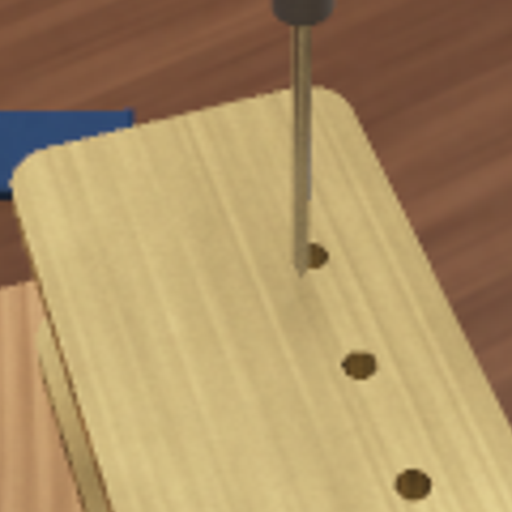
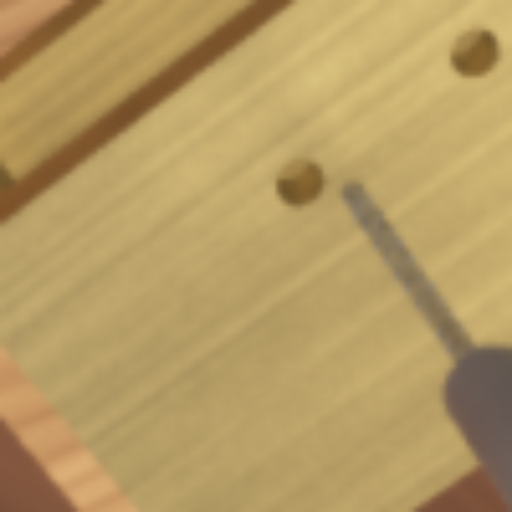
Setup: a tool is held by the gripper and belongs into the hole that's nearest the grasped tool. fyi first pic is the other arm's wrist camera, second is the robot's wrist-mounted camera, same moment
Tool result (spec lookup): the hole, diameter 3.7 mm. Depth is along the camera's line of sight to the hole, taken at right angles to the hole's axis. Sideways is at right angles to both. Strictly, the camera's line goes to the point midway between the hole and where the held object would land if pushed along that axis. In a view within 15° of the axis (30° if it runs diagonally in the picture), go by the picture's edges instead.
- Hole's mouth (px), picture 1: [311, 256]
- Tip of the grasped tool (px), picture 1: [301, 278]
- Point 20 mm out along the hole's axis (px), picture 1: [310, 128]
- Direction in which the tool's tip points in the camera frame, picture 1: [-0.02, 0.70, 0.72]
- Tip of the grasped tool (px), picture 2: [345, 182]
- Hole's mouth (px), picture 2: [300, 182]
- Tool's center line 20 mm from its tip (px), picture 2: [408, 273]
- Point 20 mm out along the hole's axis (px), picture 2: [351, 280]
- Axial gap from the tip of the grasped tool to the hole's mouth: 0.2 mm
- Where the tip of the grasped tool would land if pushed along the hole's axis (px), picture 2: [344, 181]
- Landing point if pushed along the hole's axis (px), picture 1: [301, 279]

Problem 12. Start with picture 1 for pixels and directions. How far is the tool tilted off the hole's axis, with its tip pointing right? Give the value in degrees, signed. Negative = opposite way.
-1

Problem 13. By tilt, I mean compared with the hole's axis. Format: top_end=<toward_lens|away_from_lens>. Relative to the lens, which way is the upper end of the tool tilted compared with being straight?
top_end=toward_lens

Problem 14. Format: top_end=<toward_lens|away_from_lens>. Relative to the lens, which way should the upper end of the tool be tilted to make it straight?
top_end=away_from_lens

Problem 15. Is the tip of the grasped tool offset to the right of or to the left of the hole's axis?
Left

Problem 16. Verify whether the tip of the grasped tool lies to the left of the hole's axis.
Yes

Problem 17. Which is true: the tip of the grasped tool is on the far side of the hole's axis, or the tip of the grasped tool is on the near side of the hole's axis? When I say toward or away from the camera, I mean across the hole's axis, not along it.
Near side
